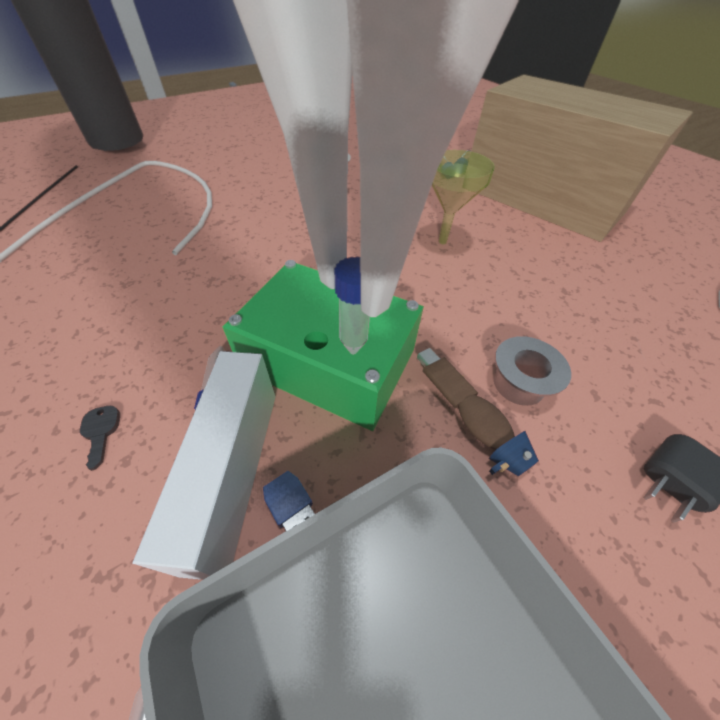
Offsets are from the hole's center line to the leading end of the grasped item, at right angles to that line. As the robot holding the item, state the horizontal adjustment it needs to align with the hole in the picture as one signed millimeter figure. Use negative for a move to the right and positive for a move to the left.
+17.3 mm

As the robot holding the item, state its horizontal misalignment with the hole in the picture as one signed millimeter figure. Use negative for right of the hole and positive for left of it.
-17.3 mm

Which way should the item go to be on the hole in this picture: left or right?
left

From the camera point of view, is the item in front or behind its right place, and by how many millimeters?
In front, 23.8 mm

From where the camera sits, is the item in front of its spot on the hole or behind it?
in front

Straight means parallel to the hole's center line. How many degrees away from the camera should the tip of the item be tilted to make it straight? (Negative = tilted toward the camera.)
-2°
